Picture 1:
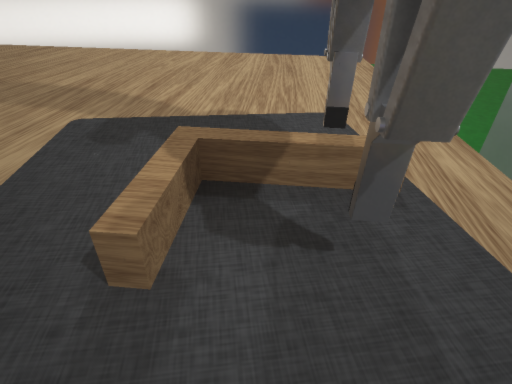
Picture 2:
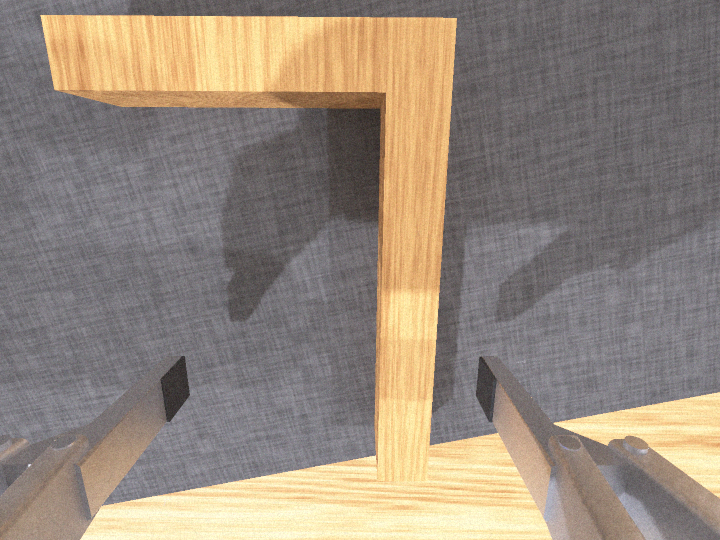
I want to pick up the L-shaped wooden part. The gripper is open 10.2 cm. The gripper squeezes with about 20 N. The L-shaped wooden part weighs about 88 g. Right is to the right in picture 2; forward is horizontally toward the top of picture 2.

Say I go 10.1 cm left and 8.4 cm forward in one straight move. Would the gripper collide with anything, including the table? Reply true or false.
true
